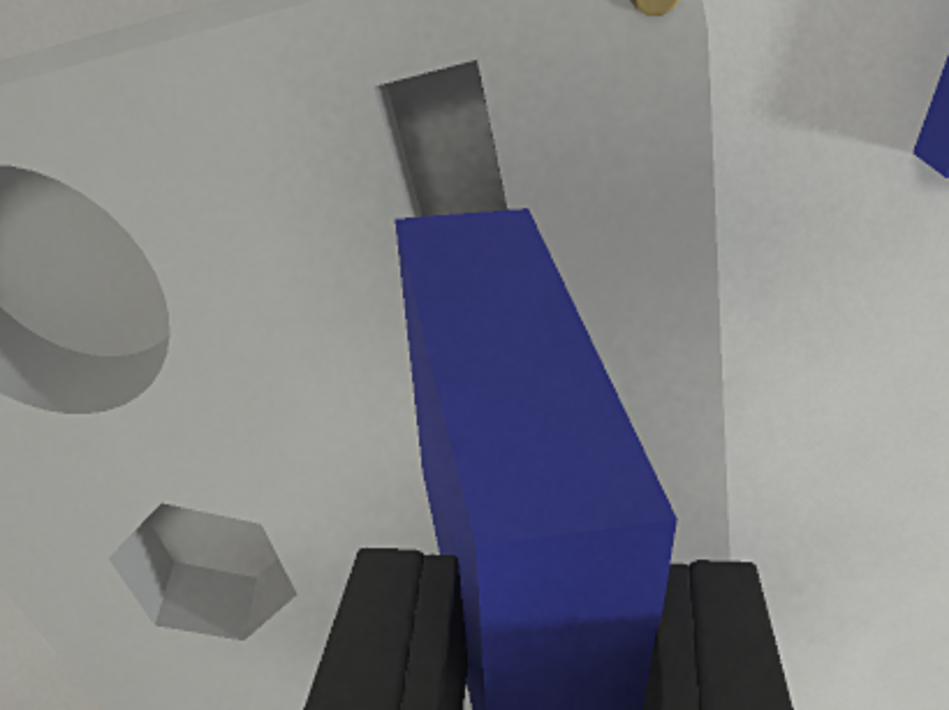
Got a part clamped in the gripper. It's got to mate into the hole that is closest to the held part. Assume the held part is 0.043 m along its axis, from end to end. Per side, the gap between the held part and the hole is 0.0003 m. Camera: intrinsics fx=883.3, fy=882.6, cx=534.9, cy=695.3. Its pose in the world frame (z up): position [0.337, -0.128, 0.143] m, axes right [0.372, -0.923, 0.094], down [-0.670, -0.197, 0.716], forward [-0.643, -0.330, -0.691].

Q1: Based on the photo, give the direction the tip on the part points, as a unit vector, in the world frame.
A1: [0.03, 0.13, -0.99]
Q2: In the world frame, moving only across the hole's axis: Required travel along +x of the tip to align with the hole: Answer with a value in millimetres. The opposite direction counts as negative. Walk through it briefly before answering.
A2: Move right ≈ 0.1 mm, along [0.41, -0.91, 0.00]
Move to the far side ≈ -2.8 mm, along [-0.91, -0.41, 0.00]
x: 0.1 × 0.41 + -2.8 × -0.91 = 2.6 mm
Answer: +2.6
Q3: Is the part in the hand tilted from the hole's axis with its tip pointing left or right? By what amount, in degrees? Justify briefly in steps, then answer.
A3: Tip at (469, 353)
30 mm back along its center line: (531, 556)
If it were straight, that would be at (486, 534)
The difference has a component of 43.1 px right
At about 13.27 px/mm, that's 43.1 / 13.27 = 3.2 mm
Its back end leans asin(3.2 / 30) = 6° that way, so its tip points left
Answer: 6 deg left
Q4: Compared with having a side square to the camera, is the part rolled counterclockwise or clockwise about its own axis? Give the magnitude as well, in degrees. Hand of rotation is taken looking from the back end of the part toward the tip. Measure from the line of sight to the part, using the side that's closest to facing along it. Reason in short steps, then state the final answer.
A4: Across its tip, its midline runs from (410, 359) to (528, 347)
Square to the camera, that would run from (412, 372) to (526, 335)
So it's rolled about 13° clockwise
Answer: 13 deg clockwise
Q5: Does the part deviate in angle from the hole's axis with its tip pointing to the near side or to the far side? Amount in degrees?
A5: 5 deg to the near side
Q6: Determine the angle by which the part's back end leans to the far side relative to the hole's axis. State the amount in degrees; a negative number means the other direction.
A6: +5
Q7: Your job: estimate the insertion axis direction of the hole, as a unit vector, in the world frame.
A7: [0.00, 0.00, -1.00]
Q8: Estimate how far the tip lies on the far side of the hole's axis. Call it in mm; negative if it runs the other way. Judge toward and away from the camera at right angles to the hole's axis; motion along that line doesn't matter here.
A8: +2.8
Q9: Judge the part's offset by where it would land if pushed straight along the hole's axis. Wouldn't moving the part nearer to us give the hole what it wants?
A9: Yes
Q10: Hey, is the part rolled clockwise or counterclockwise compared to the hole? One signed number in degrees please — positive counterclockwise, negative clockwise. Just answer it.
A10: -11
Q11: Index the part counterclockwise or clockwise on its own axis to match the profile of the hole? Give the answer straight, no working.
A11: Counterclockwise
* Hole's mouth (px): (455, 198)
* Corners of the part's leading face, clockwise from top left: (394, 218), (528, 208), (527, 458), (422, 471)
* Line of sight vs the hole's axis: 17 deg
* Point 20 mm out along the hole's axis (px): (461, 258)
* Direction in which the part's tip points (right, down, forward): [-0.20, -0.76, 0.62]
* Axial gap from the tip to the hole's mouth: 37.0 mm
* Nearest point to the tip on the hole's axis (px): (467, 324)
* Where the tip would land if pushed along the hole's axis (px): (457, 222)
